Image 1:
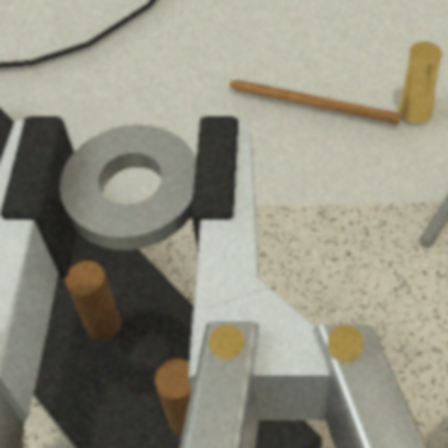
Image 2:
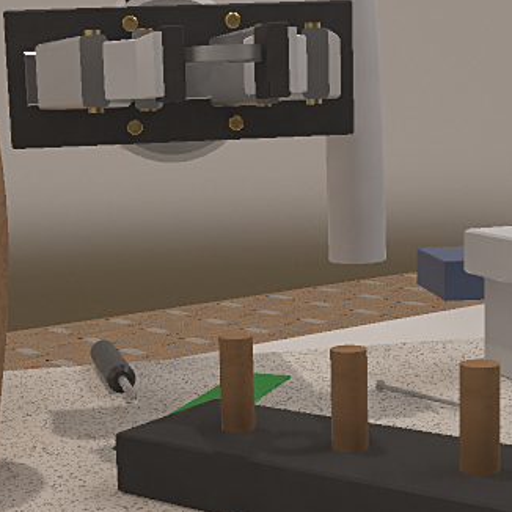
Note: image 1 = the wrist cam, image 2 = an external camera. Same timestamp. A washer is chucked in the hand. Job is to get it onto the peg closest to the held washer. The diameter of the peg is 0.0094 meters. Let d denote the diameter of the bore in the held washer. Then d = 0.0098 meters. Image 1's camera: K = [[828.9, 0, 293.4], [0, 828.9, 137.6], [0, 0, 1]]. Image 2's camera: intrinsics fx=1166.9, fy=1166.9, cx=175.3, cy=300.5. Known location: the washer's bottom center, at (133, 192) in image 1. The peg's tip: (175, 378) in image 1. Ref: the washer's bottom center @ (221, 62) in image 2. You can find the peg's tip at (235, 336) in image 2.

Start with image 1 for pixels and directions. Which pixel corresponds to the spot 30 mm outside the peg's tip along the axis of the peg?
(159, 319)
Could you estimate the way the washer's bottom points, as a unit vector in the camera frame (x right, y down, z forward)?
[0.00, 0.62, 0.79]
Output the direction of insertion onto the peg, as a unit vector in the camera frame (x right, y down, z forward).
[0.00, 0.62, 0.79]
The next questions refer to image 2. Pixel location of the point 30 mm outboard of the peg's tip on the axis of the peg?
(231, 227)
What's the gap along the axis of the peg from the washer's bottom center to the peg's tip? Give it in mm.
74 mm
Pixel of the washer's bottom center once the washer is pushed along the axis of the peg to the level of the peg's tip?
(230, 336)
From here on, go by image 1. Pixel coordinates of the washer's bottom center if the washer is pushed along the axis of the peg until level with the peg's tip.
(182, 374)
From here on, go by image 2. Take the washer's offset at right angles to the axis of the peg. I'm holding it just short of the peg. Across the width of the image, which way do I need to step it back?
To the right.
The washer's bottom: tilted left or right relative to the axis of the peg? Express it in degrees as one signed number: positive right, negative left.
0
